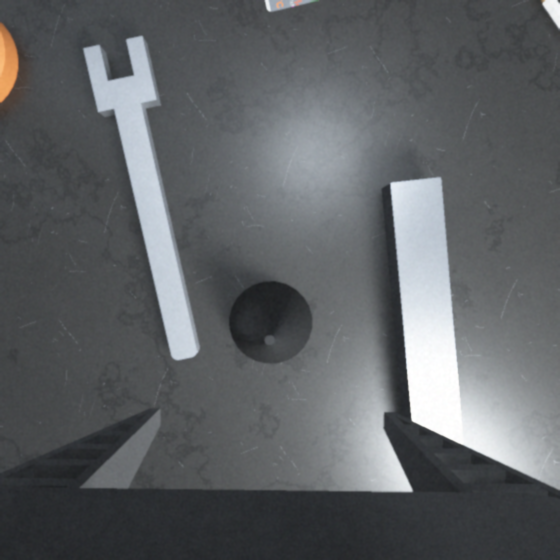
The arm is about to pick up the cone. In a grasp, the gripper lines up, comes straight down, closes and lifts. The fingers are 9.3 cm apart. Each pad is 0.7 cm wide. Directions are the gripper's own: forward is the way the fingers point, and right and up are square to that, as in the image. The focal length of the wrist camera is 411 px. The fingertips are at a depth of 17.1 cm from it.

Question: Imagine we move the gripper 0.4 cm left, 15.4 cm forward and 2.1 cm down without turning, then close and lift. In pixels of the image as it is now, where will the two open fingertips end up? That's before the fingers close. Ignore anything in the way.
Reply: (209, 364) and (326, 365)

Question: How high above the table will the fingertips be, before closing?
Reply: 4.9 cm

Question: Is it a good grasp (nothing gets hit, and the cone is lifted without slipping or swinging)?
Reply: No

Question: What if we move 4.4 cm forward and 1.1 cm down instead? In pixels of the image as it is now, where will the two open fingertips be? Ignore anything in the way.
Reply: (183, 403) and (360, 405)

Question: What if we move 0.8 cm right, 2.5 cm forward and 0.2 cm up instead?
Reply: (191, 391) and (386, 393)

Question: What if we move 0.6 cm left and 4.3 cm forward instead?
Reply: (172, 383) and (351, 385)

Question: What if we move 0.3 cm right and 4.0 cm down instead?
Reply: (168, 508) and (387, 511)
